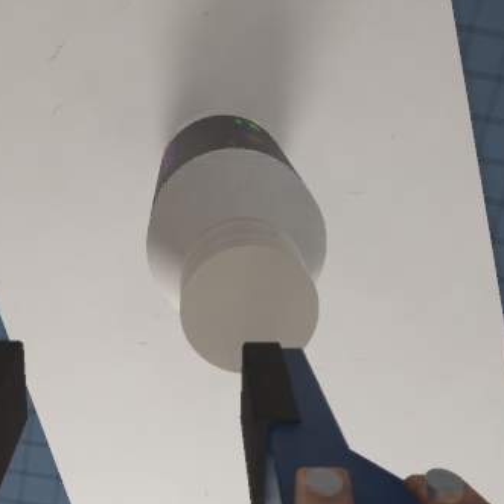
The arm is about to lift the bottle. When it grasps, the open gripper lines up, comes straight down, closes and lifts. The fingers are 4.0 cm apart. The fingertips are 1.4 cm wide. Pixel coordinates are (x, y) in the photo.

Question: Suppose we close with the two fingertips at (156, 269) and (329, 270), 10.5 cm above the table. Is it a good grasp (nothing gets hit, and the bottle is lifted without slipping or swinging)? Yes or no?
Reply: Yes
